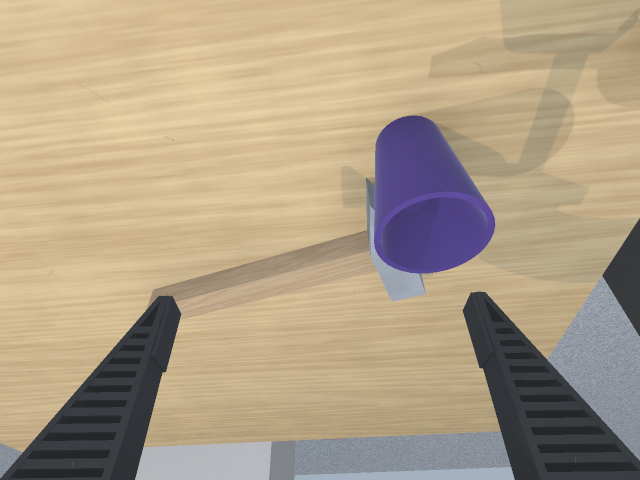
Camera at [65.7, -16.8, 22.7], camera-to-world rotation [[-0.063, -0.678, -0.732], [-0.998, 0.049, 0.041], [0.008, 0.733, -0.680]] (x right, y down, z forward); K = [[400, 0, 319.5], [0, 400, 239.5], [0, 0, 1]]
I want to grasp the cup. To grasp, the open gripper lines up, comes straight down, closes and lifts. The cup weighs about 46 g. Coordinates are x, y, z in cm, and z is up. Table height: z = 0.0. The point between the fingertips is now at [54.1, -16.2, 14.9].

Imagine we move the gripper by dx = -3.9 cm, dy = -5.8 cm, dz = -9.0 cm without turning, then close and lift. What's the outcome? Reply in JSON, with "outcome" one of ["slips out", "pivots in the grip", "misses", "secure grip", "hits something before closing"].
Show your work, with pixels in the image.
Open fingertips: [337, 204] and [515, 202]
Their height above the table: 5.9 cm
Way in: clear.
The fingers overlap it by 2.5 cm from their tips.
Width at the pads: 6.0 cm
Once gripped, the pads press on it about 5° from head-on.
Weight: about 46 g
Center of mass: [418, 183], 0.1 cm horizontally from the middle of where it's gripped
The pads can hold that.
Answer: {"outcome": "secure grip"}

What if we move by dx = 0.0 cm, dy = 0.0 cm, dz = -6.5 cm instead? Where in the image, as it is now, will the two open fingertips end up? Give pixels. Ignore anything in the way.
[210, 185] and [429, 182]

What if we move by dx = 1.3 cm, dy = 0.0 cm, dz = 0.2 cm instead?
[162, 287] and [476, 283]

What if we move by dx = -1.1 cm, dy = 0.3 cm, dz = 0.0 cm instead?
[178, 322] and [451, 319]

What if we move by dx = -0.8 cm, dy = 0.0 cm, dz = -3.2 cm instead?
[202, 251] and [442, 248]

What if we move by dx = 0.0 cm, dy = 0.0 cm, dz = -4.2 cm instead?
[200, 220] and [440, 217]

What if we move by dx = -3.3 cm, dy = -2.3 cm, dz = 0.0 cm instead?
[259, 348] and [506, 345]

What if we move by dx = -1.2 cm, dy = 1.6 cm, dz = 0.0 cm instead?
[144, 324] and [414, 320]
